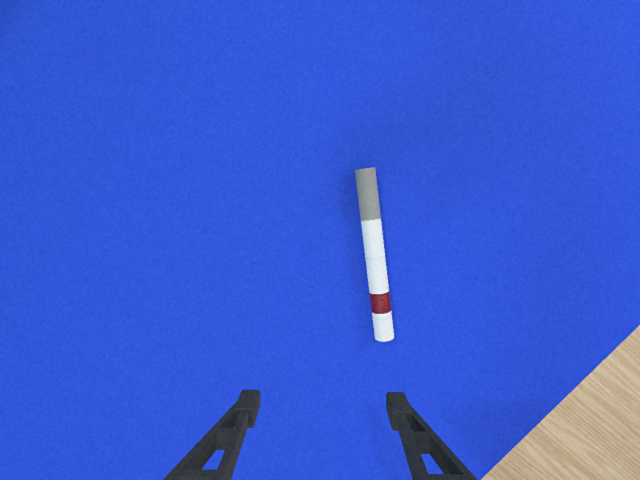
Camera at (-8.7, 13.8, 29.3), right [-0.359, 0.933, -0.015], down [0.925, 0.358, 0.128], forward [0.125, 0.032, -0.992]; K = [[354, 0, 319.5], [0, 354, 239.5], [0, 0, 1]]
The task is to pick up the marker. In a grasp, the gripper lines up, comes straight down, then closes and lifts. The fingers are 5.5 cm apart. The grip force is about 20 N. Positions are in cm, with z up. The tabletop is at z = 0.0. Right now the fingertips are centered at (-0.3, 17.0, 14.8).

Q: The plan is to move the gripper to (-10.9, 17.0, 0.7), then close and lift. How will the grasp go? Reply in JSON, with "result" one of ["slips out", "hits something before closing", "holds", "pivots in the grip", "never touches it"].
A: {"result": "holds"}

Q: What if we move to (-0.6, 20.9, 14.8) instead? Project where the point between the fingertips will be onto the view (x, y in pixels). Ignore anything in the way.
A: (409, 424)

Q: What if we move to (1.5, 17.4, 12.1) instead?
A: (318, 401)
